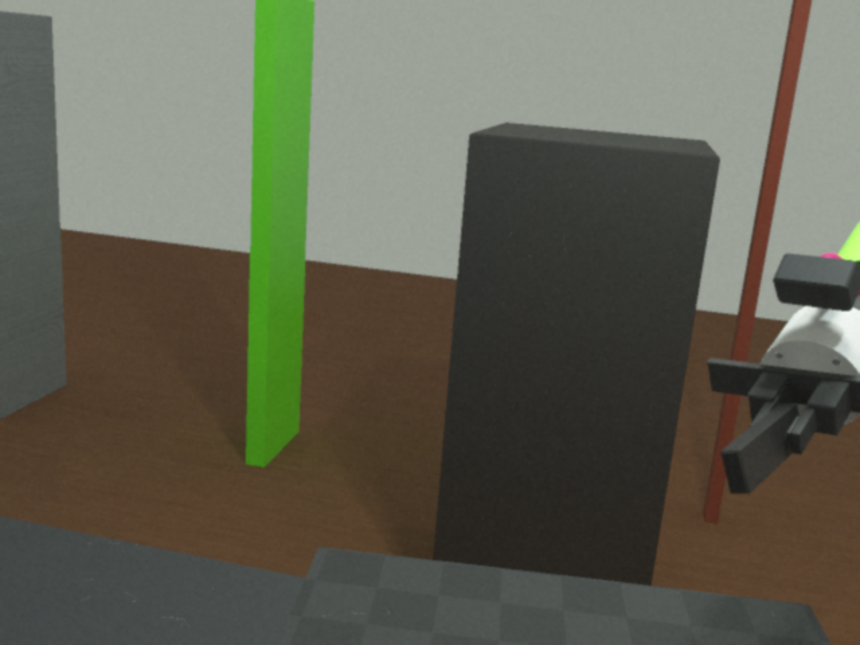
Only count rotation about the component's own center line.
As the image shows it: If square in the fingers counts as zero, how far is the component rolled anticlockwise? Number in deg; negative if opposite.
+13
